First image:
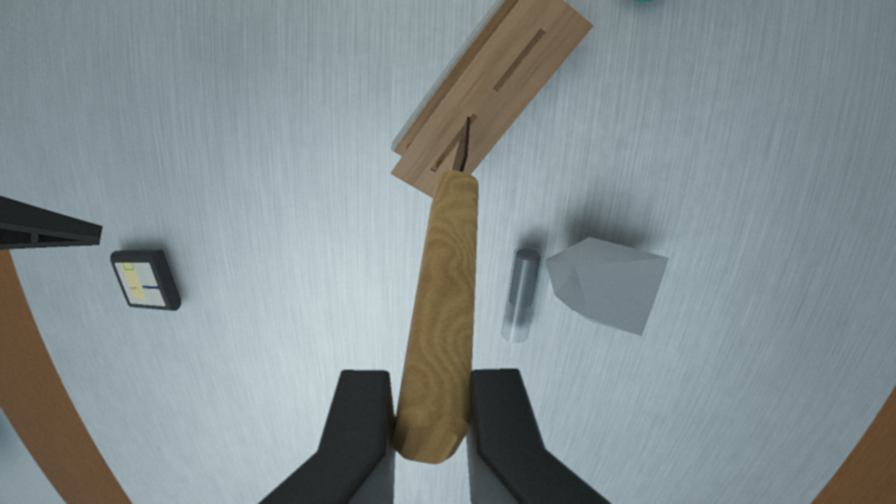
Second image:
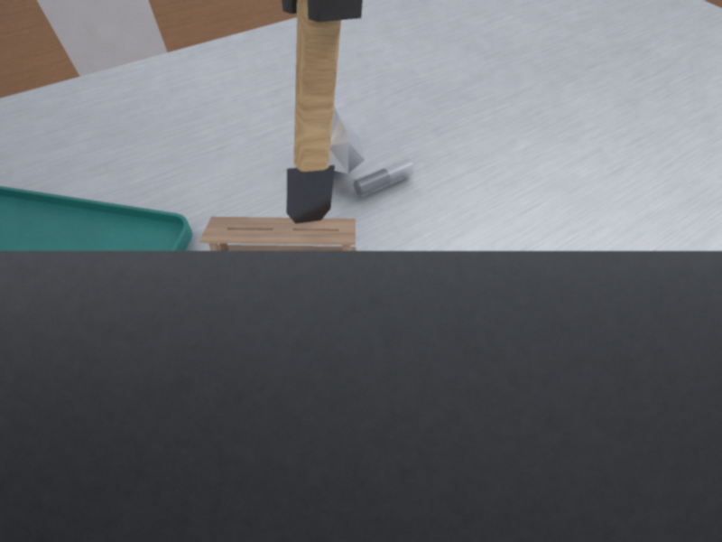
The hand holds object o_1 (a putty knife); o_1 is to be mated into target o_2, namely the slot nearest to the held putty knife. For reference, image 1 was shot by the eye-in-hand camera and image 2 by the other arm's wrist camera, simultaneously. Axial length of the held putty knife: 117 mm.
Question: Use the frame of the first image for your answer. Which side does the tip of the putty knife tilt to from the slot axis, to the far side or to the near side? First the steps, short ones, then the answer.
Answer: Tip at (460, 140)
50 mm back along its center line: (451, 220)
If it were straight, that would be at (470, 211)
The difference has a component of 7.3 px to the far side
At about 3.11 px/mm, that's 7.3 / 3.11 = 2.3 mm
Its back end leans asin(2.3 / 50) = 3° that way, so its tip points to the near side
=> Near side
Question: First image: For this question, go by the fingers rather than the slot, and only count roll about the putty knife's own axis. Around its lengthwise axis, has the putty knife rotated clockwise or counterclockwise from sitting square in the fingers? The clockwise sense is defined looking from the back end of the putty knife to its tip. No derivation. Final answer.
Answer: Clockwise
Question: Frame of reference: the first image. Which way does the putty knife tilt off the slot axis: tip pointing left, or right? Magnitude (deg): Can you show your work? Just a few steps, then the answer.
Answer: Tip at (460, 140)
50 mm back along its center line: (451, 220)
If it were straight, that would be at (470, 211)
The difference has a component of 20.2 px left
At about 3.66 px/mm, that's 20.2 / 3.66 = 5.5 mm
Its back end leans asin(5.5 / 50) = 6° that way, so its tip points right
=> 6° right
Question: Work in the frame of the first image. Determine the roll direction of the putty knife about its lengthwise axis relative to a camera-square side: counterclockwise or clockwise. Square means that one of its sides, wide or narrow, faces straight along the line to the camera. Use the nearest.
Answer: Clockwise
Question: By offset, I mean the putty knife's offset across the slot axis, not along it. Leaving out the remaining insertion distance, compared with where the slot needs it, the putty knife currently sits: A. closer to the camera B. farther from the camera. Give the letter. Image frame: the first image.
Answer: A
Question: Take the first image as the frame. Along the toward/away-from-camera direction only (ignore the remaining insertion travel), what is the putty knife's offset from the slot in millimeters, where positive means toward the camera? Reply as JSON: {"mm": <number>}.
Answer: {"mm": 3.3}
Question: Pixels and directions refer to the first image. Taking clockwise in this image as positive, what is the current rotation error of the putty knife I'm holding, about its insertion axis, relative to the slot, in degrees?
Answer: -22°
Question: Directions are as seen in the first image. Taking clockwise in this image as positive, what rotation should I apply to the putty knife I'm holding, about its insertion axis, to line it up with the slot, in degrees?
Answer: +22°
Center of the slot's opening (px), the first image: (453, 143)
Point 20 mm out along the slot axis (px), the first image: (456, 166)
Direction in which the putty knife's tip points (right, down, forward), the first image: [0.07, -0.64, 0.77]
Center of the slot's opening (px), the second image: (315, 229)
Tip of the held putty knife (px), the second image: (308, 222)
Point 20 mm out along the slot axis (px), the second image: (314, 200)
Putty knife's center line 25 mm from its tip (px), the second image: (310, 185)
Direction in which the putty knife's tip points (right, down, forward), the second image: [-0.13, 0.73, 0.67]
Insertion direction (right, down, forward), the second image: [-0.02, 0.77, 0.63]
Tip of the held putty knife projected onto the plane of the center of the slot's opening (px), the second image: (308, 229)
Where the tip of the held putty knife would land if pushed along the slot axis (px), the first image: (459, 134)
